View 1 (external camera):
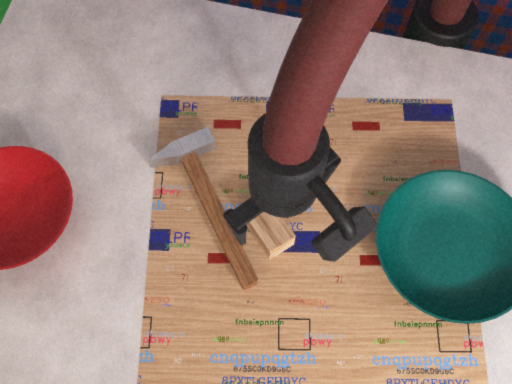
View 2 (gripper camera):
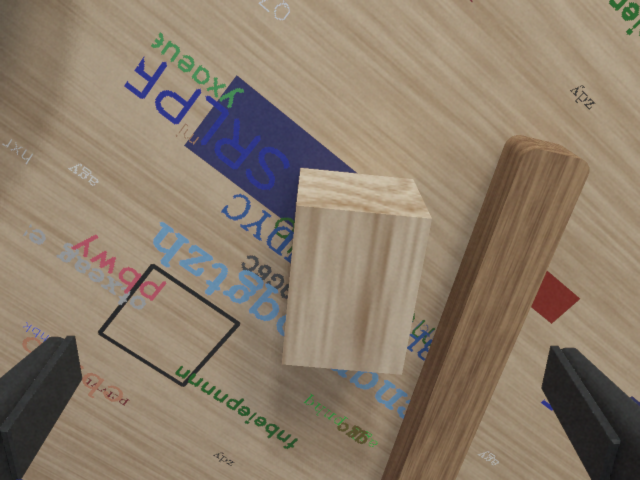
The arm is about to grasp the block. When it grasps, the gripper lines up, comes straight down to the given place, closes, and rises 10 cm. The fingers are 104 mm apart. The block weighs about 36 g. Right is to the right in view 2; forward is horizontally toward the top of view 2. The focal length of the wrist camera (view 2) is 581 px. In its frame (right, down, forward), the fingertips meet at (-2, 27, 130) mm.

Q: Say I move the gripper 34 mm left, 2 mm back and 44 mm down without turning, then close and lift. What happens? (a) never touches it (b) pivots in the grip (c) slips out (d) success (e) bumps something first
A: e

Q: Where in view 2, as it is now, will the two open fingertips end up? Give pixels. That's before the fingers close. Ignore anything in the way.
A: (22, 273) and (375, 281)

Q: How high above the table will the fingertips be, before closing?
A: 23 mm

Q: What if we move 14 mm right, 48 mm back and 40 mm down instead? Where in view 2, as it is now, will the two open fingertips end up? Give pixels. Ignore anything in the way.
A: (197, 409) and (522, 416)
